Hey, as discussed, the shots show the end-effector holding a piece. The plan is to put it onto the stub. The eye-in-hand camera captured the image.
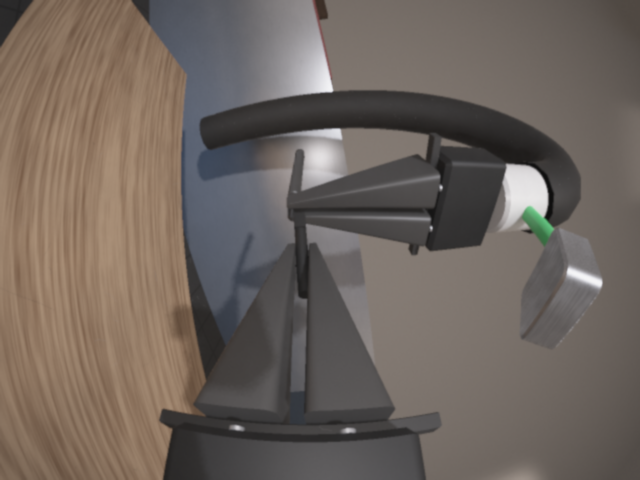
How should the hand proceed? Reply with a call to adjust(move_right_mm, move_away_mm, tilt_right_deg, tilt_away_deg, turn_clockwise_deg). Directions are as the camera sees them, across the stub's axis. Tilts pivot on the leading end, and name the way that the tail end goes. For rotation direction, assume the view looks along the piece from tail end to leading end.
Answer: adjust(-5.3, 3.0, -7, -14, 0)
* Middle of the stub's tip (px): (291, 217)
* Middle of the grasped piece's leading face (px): (299, 218)
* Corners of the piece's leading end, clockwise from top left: (293, 212), (304, 211), (305, 224), (294, 225)
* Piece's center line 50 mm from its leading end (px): (304, 289)
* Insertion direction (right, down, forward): [-0.01, -0.61, 0.79]
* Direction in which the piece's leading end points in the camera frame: [-0.10, -0.78, 0.61]
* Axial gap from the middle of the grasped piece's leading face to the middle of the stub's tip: 4.3 mm
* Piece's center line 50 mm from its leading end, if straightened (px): (295, 274)
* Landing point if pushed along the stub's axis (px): (299, 214)
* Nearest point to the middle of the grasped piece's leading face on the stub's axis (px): (290, 221)
